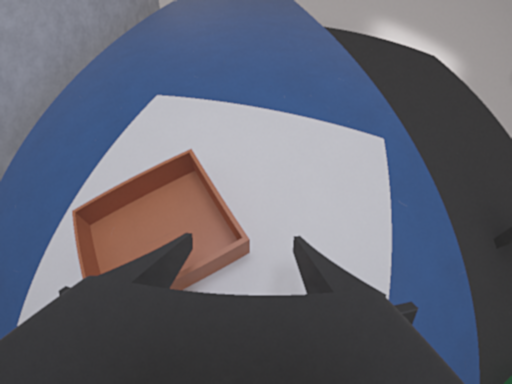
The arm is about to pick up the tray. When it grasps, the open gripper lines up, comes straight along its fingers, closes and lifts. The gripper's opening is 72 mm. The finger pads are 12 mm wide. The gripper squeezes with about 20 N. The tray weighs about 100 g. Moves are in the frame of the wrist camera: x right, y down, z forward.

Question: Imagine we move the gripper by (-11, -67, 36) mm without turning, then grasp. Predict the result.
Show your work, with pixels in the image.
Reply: Open fingertips: (191, 155) and (273, 156)
Their height above the table: 53 mm
Way in: clear.
Between the pads: nothing. They close 21 mm short of it.
Answer: The fingers miss it, and close on air.
